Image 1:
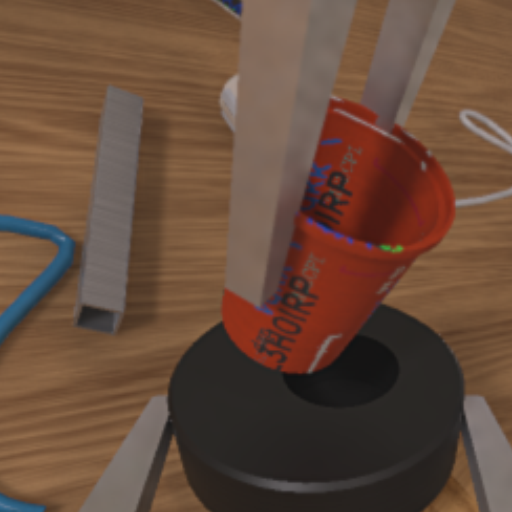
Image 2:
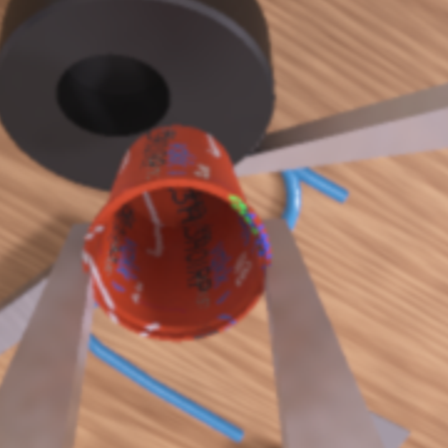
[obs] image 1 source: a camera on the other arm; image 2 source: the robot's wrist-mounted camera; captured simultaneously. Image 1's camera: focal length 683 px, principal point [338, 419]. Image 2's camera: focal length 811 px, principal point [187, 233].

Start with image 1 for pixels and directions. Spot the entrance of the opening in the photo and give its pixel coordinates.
[340, 368]

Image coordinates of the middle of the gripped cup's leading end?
[284, 320]

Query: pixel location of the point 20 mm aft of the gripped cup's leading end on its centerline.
[313, 259]

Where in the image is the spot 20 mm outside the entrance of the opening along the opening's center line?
[339, 305]

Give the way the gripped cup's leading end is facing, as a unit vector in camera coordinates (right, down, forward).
[-0.36, 0.51, 0.78]

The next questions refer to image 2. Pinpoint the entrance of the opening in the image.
[113, 98]

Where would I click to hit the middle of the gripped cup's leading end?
[177, 179]

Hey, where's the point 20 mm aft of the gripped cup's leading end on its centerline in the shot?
[177, 214]

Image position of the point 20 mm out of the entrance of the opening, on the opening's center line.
[110, 152]

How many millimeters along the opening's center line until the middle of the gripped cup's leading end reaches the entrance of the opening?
25.2 mm

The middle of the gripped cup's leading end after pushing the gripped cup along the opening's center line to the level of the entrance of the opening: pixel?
[176, 109]

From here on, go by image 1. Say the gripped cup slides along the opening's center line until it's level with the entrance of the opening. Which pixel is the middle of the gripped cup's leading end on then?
[292, 401]

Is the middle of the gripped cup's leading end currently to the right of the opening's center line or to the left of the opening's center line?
left

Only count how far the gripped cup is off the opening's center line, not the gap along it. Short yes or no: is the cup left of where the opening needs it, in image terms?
Yes

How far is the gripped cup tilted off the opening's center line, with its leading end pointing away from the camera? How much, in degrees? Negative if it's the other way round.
+14

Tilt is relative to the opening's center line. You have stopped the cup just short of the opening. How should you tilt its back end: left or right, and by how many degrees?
Left, 21°

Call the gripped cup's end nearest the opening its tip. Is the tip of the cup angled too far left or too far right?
Too far left

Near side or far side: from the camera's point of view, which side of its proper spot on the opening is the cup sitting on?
Near side

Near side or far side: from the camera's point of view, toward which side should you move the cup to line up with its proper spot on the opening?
Far side
